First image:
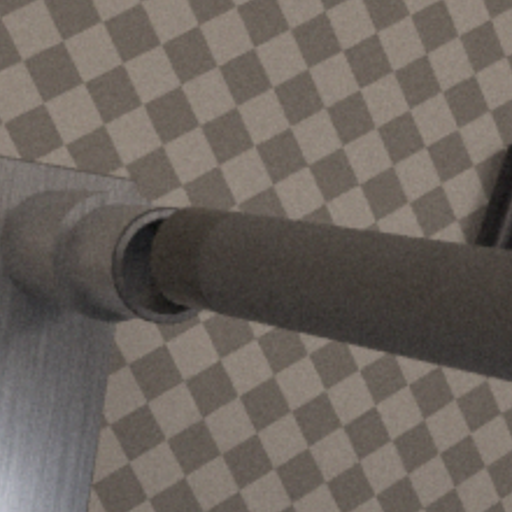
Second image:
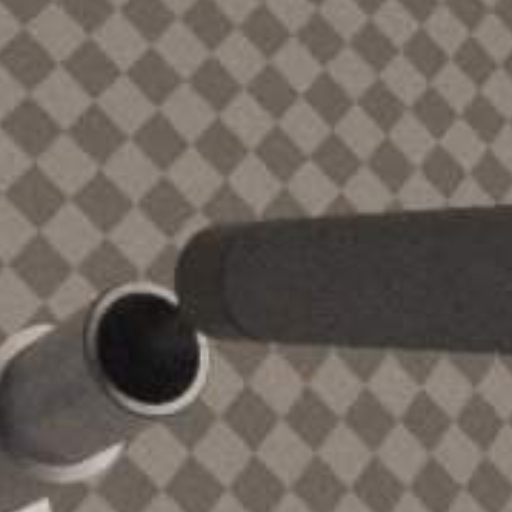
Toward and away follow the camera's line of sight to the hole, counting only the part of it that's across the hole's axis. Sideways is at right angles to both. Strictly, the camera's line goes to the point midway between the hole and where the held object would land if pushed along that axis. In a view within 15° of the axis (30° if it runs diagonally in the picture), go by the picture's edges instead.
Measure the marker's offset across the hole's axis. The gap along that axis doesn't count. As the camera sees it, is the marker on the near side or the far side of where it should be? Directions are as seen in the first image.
the near side
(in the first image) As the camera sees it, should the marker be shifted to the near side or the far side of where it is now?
the far side
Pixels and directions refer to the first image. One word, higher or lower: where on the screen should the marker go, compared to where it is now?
lower
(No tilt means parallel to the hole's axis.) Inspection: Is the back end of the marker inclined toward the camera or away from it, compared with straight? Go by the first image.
The back end is inclined 17° away from the camera.
